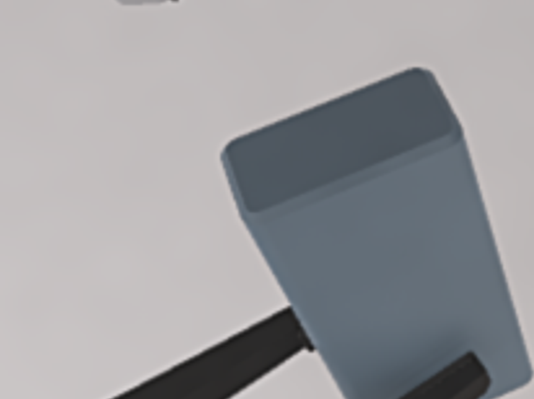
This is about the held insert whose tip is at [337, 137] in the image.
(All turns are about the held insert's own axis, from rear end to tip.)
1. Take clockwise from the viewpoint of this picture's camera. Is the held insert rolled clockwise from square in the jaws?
Yes
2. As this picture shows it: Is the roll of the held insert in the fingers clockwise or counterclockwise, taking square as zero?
Clockwise
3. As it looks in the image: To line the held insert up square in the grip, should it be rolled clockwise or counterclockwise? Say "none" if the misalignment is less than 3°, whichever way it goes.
Counterclockwise
